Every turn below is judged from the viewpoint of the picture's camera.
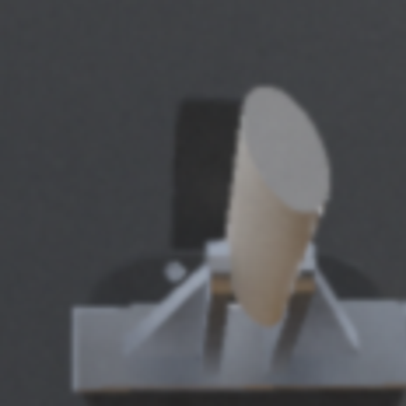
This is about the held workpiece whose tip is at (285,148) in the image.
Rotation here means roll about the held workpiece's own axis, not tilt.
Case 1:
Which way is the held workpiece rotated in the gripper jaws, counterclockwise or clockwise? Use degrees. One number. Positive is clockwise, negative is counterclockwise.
-20

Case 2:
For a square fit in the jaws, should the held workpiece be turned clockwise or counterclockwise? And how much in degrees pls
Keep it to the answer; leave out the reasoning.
Clockwise, 20°
